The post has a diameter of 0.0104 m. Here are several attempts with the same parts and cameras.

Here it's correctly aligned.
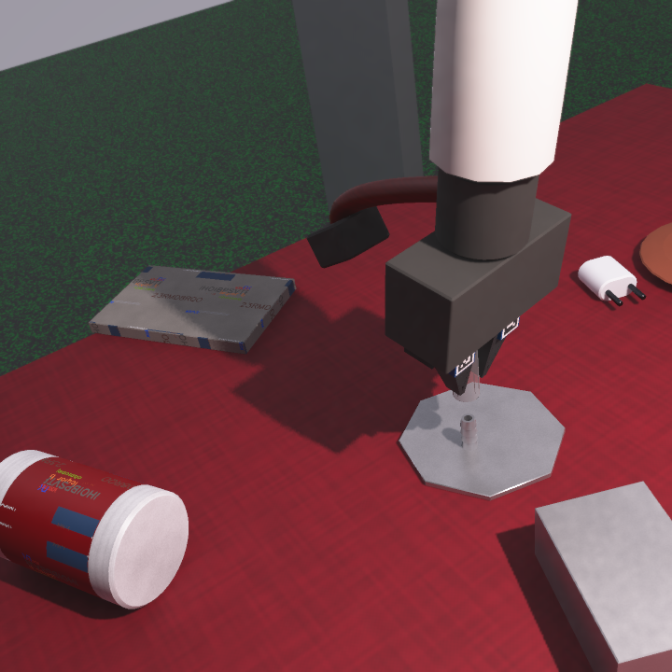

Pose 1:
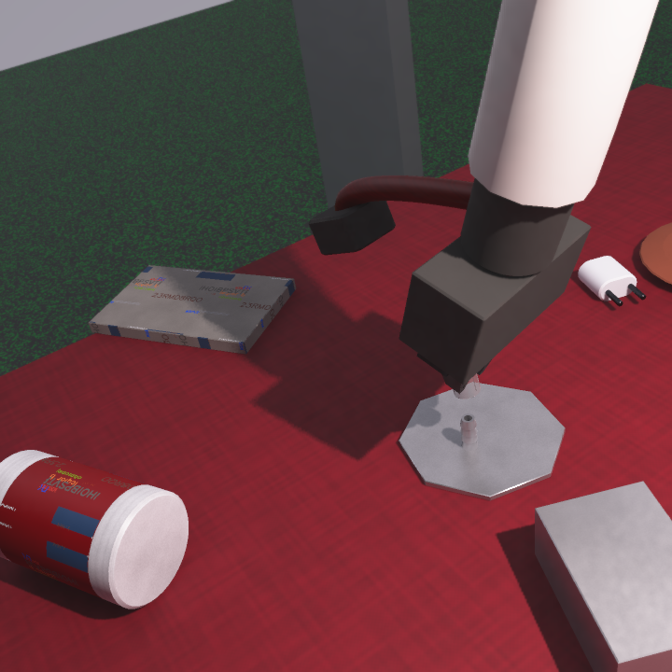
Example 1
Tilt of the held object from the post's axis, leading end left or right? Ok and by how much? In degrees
Right, 9°

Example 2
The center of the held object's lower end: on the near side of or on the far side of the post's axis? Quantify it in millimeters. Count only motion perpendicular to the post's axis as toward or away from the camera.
Far side, 1.8 mm

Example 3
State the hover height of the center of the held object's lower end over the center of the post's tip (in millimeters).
20.2 mm
